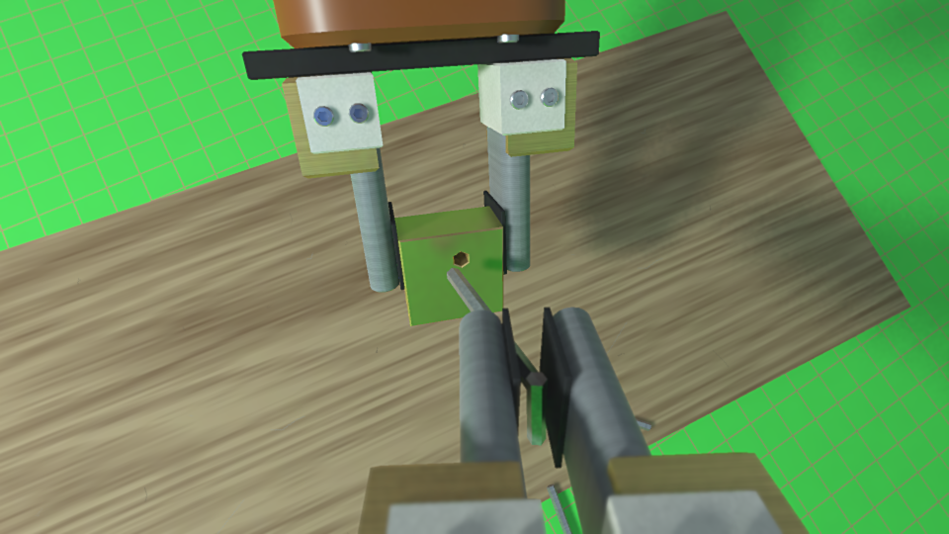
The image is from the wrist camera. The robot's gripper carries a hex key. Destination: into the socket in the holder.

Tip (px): (452, 273)
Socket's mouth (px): (461, 259)
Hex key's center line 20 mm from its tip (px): (483, 314)
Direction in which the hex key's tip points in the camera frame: [-0.40, -0.47, 0.79]
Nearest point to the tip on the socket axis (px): (466, 273)
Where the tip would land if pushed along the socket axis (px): (447, 259)
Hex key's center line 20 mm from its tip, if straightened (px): (468, 316)

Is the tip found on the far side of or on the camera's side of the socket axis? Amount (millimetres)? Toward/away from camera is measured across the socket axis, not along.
1.6 mm to the camera's side

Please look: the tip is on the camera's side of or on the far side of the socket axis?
Camera's side

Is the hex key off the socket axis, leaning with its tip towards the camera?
Yes

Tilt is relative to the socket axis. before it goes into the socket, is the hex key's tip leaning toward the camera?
yes
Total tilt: 11°
